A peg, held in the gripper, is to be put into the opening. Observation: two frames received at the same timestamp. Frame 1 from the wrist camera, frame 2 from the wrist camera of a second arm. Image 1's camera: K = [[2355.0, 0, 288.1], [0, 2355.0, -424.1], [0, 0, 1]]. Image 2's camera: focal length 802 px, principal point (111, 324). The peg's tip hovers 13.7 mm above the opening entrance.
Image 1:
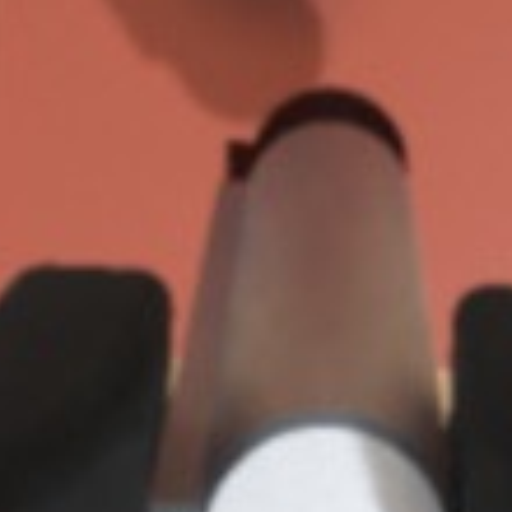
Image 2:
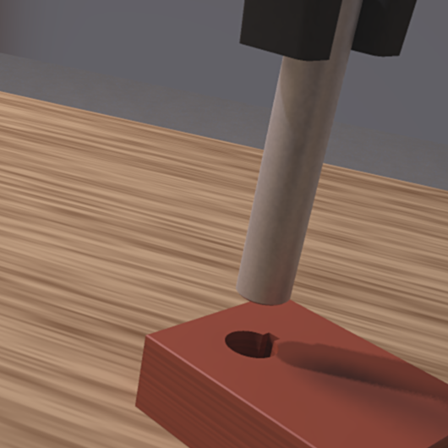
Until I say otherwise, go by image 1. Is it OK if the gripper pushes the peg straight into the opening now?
Yes. It's lined up and straight, so push it straight in.
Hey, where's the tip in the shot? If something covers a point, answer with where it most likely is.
(328, 205)
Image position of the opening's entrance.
(329, 166)
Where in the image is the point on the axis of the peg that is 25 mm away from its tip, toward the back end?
(328, 290)
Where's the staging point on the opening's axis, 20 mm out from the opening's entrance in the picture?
(328, 224)
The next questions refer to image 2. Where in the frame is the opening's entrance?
(251, 344)
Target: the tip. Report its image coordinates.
(262, 294)
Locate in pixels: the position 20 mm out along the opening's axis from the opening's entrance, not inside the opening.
(268, 270)
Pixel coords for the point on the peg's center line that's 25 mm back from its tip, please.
(285, 193)
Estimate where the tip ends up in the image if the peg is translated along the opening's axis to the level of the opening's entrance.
(251, 344)
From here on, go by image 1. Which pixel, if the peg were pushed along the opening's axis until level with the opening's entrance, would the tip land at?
(329, 166)
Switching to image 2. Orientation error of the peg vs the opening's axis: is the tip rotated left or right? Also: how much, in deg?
0 degrees
